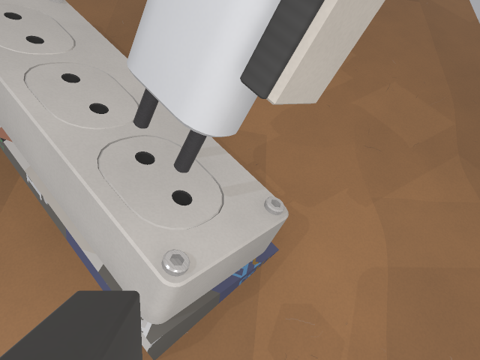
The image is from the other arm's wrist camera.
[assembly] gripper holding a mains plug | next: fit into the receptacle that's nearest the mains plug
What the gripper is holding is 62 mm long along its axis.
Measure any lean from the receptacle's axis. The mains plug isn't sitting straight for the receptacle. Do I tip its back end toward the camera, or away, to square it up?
Toward
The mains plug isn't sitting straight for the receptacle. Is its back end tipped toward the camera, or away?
Away
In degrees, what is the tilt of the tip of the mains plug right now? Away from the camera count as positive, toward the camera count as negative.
-5.2°
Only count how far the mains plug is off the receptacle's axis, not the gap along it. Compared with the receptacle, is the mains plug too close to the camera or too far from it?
Too close
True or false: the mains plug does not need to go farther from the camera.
False
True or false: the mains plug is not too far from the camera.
True
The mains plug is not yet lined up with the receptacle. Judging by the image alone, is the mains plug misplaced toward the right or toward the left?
Toward the left
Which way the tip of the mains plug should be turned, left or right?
It should be turned to the right.
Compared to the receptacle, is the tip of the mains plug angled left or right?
Left.
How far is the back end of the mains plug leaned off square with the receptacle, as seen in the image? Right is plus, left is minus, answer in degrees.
6.0°
